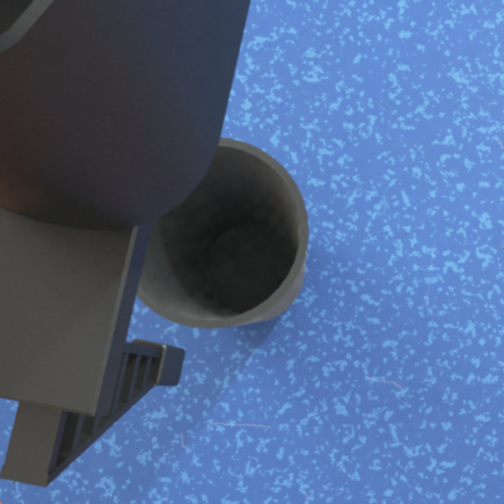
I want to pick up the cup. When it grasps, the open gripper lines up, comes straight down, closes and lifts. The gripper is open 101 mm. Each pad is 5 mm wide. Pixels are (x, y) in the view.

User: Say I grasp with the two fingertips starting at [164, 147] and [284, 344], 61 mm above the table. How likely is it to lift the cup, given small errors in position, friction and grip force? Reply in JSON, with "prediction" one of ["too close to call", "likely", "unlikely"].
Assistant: {"prediction": "likely"}
